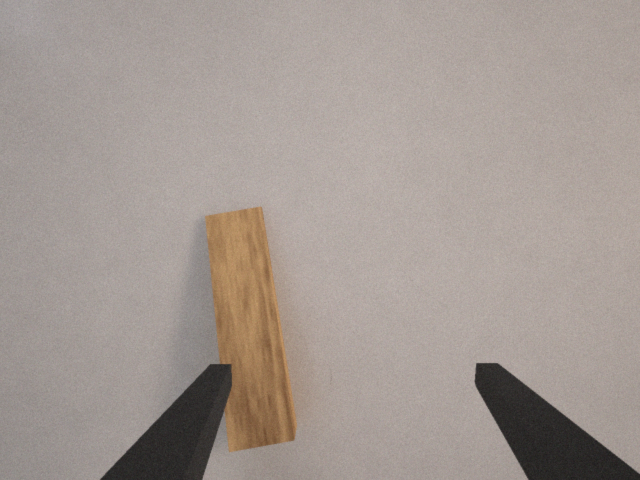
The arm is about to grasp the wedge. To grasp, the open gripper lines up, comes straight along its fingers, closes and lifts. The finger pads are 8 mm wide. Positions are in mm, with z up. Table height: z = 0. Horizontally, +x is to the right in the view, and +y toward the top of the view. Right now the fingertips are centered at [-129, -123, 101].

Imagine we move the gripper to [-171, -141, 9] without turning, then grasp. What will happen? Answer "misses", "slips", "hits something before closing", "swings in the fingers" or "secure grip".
secure grip

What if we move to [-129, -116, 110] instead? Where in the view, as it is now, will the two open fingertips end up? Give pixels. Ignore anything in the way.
[226, 350] and [485, 349]

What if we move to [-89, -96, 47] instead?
[351, 284] and [525, 283]

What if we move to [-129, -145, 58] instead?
[251, 411] and [441, 411]

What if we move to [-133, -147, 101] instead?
[216, 456] and [464, 455]

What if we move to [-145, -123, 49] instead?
[215, 351] and [393, 351]

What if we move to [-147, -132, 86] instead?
[183, 392] and [406, 392]

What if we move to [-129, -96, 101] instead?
[233, 284] and [472, 283]
